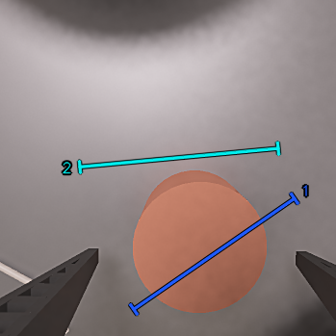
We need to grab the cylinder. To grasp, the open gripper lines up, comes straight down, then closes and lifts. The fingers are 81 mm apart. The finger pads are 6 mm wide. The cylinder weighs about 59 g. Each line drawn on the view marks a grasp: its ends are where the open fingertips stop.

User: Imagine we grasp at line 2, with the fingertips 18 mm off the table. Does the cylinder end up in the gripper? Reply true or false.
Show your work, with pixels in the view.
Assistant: Open fingertips: (79, 166) and (278, 148)
Way in: clear.
Between the pads: nothing. They close 5 mm to the side of it.
Answer: false
